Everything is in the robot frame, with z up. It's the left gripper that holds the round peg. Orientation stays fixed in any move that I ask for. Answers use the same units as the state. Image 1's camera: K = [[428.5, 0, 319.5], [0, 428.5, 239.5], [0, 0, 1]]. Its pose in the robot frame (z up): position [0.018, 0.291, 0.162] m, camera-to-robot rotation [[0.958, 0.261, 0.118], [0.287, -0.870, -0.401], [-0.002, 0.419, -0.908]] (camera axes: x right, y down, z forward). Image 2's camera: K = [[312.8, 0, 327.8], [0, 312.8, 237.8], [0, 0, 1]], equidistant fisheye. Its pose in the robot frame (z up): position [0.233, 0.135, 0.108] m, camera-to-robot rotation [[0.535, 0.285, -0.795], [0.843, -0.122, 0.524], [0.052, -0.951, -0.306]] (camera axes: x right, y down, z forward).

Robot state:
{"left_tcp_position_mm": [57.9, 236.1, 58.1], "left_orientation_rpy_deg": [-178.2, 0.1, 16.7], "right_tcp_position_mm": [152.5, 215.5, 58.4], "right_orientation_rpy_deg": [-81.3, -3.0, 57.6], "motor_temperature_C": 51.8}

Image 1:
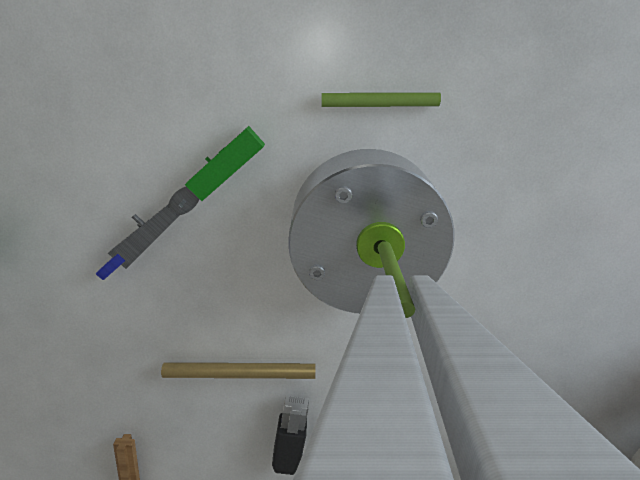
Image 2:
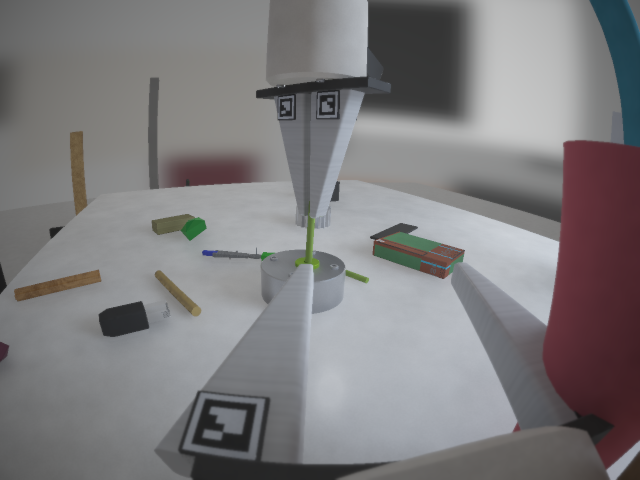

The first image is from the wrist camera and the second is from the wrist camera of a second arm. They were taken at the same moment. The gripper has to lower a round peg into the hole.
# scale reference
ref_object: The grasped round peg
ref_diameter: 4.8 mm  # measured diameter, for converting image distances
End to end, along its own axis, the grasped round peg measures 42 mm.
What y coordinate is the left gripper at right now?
236.1
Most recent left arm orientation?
[-178.2, 0.1, 16.7]
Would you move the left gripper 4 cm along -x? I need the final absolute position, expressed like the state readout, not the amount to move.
[17.9, 236.1, 58.1]
